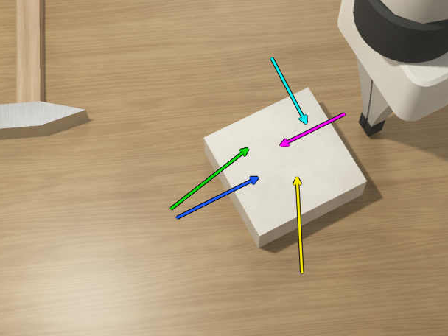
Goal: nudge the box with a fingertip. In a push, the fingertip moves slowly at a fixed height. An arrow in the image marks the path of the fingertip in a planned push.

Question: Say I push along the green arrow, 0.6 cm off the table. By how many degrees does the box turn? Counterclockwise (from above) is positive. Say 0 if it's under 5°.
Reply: -21

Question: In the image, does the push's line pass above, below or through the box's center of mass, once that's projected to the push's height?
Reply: Above it

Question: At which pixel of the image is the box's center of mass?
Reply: [283, 166]

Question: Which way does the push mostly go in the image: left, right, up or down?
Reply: right
